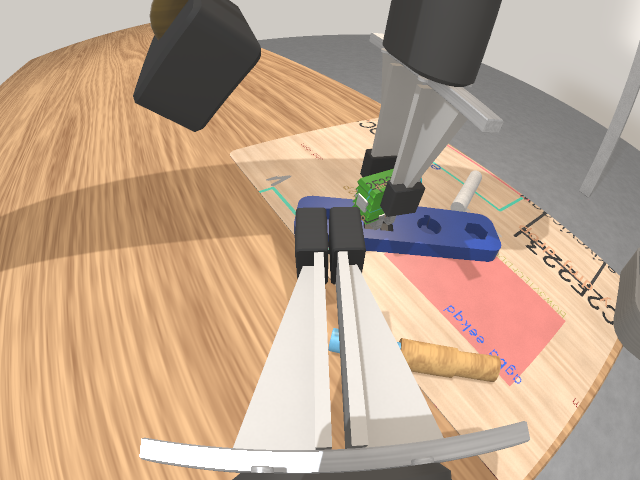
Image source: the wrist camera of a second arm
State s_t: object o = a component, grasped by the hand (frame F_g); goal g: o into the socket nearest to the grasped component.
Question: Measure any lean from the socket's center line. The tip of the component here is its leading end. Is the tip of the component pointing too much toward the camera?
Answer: No
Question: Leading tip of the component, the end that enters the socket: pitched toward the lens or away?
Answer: Away
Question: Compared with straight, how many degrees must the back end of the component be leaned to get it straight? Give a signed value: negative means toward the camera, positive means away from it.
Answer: +4°
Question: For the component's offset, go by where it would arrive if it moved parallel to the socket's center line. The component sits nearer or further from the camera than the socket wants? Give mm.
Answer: Nearer, 9.5 mm.
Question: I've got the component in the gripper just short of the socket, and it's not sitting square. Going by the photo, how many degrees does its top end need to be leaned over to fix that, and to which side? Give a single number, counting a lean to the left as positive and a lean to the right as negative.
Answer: 5°
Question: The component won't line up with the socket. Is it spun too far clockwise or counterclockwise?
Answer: It's spun 36° too far counterclockwise.
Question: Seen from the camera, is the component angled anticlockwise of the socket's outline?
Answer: Yes
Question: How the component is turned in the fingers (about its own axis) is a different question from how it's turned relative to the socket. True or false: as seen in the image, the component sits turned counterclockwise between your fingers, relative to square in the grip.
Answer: True
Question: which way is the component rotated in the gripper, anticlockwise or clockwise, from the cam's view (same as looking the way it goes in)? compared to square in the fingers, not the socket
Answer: anticlockwise
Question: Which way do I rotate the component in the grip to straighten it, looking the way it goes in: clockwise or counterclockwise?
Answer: clockwise
